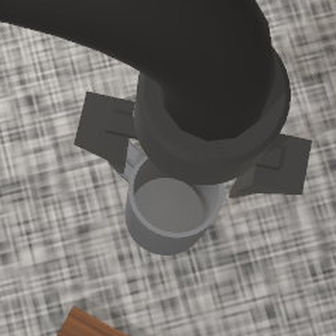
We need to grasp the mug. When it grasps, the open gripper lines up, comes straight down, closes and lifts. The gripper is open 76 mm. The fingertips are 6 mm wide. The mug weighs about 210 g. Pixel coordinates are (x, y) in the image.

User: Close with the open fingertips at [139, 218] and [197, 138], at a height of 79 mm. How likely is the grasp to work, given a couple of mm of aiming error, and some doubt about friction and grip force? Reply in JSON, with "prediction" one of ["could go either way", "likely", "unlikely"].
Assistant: {"prediction": "unlikely"}
